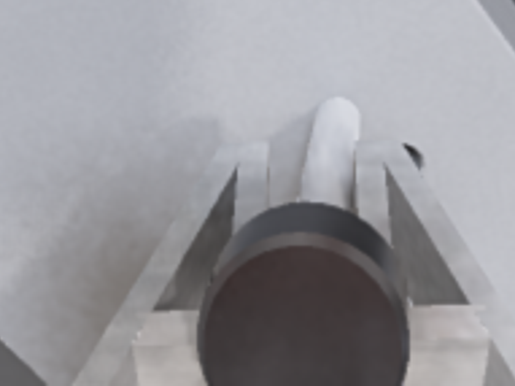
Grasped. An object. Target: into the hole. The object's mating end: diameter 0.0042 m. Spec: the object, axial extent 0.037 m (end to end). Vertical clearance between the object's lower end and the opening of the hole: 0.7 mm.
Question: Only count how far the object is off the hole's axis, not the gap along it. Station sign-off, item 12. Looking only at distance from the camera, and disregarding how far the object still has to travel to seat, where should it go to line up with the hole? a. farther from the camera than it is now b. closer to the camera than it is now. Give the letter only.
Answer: a

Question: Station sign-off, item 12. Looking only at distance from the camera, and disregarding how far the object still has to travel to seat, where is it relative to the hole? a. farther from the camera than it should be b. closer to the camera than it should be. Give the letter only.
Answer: b

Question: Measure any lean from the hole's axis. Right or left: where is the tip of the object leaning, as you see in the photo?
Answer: right

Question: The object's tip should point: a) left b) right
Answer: a

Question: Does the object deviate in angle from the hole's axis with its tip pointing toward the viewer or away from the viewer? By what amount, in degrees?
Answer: away, 18 deg
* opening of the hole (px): [399, 166]
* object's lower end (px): [338, 119]
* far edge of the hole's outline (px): [402, 185]
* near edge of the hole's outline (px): [396, 146]
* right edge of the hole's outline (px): [422, 162]
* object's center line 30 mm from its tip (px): [312, 280]
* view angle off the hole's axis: 39 deg
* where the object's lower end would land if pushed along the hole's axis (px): [337, 114]
